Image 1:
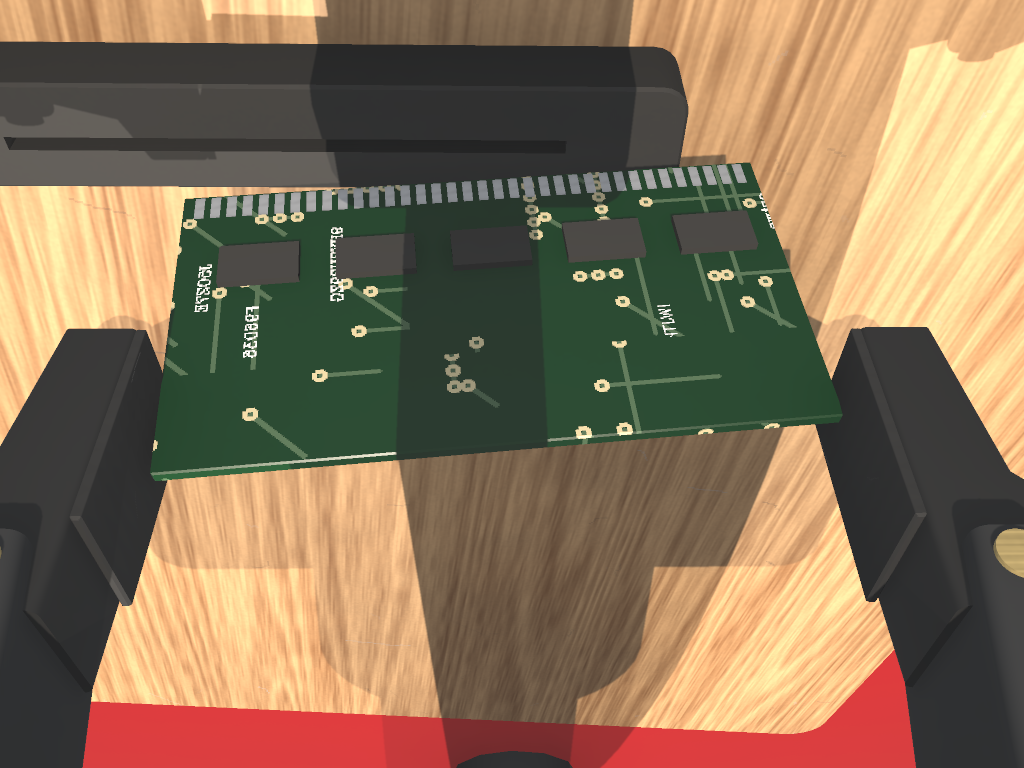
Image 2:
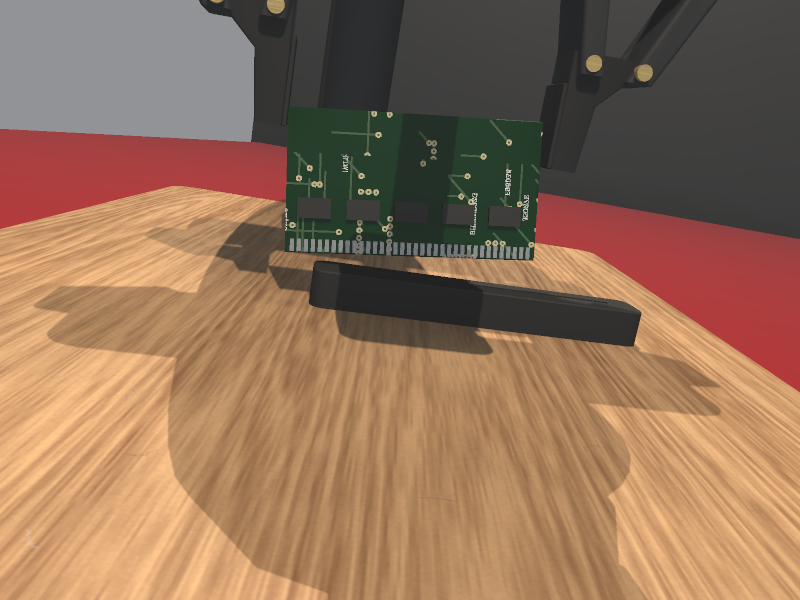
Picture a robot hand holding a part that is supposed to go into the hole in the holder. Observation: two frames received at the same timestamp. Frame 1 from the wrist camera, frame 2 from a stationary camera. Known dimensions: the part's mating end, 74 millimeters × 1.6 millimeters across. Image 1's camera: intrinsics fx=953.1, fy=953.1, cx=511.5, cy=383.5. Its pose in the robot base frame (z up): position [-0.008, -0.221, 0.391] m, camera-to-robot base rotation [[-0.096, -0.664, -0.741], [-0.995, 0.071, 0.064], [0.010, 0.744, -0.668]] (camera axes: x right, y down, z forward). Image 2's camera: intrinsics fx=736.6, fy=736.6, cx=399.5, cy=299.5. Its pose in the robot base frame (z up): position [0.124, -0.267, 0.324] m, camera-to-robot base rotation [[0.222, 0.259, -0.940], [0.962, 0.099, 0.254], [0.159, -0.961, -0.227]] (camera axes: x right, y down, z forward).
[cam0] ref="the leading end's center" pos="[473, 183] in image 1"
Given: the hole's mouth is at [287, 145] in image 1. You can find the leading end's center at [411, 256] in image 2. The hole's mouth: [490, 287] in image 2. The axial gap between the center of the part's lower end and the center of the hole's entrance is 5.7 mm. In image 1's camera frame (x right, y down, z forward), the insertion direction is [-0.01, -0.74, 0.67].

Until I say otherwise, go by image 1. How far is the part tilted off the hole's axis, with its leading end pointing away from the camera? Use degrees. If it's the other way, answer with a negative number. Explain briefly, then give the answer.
Leading end at [473, 183]
30 mm back along its center line: [496, 366]
If it were straight, that would be at [469, 347]
The difference has a component of 16.9 px away from the camera
At about 6.27 px/mm, that's 16.9 / 6.27 = 2.7 mm
Its rear end leans asin(2.7 / 30) = 5° that way, so its leading end points toward the camera
Answer: -5
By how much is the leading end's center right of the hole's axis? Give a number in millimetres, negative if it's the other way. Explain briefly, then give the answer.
Leading end at [473, 183], hole at [287, 145]
Gap along the axis ≈ 5.7 mm
Pushed straight in, it lands at [474, 158]
Its miss has a component of 186.9 px right
Scale that way ≈ 7.55 px/mm
Offset = 186.9 / 7.55 = 24.8 mm
Answer: 24.8
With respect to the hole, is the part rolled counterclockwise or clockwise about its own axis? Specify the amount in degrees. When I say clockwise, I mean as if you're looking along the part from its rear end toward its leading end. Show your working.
Across its leading end, its midline runs from [198, 201] to [737, 166]
Matched to the hole, that would run from [198, 200] to [736, 167]
So it's rolled about 0°
Answer: 0 degrees
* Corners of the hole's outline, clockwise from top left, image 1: [12, 137], [557, 140], [556, 153], [18, 150]
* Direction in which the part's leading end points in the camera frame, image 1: [-0.11, -0.81, 0.58]
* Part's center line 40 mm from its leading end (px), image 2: [418, 117]
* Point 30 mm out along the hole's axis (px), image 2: [510, 187]
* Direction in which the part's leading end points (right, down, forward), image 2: [-0.05, 0.99, 0.13]
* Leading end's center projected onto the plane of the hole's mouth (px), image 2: [408, 274]
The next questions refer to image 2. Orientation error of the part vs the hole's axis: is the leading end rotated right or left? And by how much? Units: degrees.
Right, 7 degrees
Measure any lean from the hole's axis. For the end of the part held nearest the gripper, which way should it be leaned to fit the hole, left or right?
right
